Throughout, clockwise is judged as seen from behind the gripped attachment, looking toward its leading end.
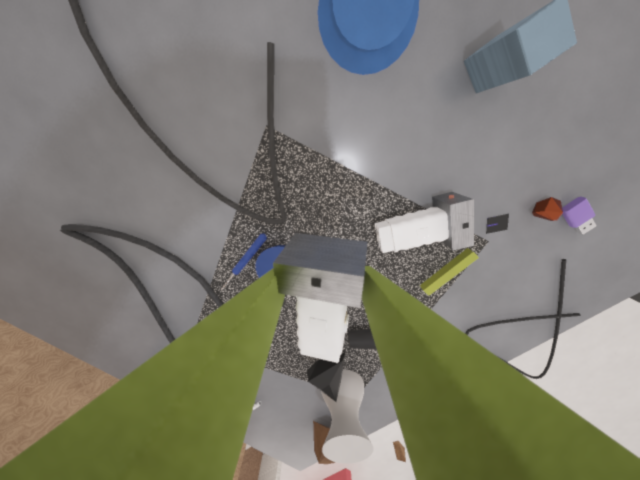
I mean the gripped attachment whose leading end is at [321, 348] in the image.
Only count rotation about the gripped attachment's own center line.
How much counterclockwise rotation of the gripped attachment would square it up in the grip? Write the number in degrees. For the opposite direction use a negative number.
13
